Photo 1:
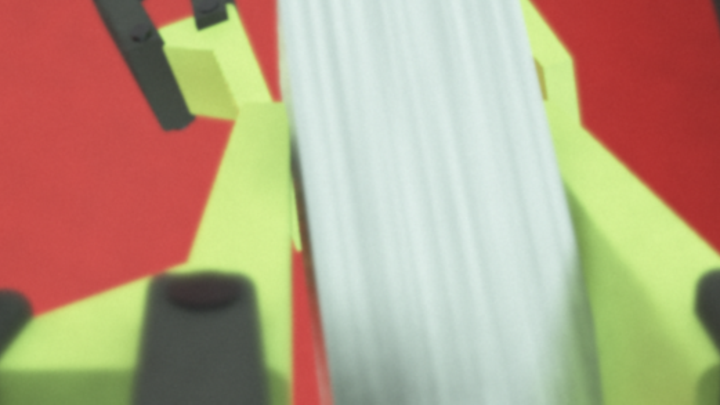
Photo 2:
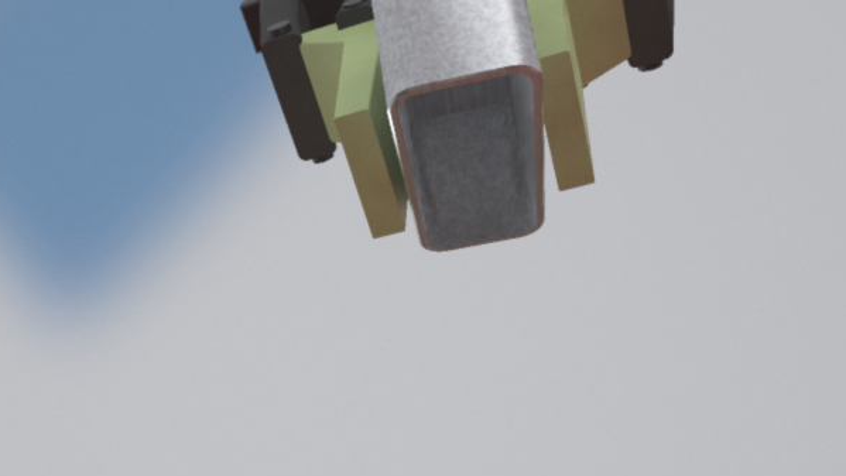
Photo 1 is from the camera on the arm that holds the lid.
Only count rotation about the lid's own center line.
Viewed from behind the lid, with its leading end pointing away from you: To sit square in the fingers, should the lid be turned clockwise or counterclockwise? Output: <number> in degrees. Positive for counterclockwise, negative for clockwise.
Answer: -7
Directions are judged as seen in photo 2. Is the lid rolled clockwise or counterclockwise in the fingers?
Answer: clockwise
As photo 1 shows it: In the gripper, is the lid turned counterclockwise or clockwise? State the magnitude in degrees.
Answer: counterclockwise, 7°
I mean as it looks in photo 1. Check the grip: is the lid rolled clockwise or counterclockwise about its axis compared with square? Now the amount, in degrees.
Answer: counterclockwise, 7°
